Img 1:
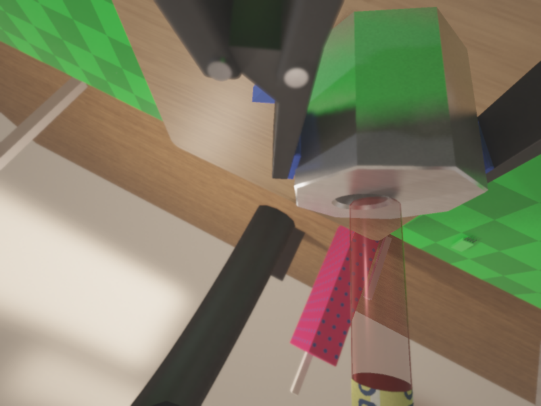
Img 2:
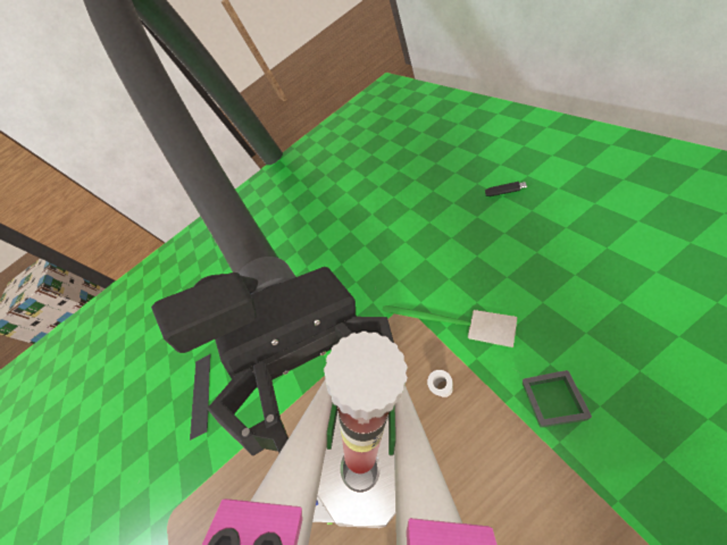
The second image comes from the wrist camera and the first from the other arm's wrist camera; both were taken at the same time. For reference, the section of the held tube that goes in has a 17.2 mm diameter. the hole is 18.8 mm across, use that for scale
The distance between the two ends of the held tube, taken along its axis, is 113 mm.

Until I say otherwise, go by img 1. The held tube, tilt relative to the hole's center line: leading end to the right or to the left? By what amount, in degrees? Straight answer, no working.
0.0°
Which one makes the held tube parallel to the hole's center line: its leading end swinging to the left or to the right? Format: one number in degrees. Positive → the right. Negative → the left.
0.0
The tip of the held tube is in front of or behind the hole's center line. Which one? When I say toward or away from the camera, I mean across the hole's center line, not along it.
in front
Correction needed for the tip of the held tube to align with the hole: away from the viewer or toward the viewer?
away
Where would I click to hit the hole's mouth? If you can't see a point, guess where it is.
(361, 202)
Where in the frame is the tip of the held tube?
(374, 203)
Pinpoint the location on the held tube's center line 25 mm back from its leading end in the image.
(377, 275)
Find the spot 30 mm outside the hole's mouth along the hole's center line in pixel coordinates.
(363, 286)
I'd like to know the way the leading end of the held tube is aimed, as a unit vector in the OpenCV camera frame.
[0.06, -0.96, 0.27]
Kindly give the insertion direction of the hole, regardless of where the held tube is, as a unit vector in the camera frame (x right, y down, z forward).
[0.06, -0.96, 0.27]
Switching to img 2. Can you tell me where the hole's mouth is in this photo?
(360, 467)
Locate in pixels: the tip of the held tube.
(360, 455)
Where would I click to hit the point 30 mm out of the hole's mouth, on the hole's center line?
(361, 456)
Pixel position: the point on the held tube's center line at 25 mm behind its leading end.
(360, 445)
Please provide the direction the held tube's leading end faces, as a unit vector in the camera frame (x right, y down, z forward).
[-0.02, 0.66, 0.75]
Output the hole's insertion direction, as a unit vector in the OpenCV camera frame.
[-0.02, 0.66, 0.75]
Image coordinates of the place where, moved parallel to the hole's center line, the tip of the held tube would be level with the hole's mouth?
(360, 455)
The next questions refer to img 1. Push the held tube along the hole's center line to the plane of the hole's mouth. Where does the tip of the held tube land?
(374, 199)
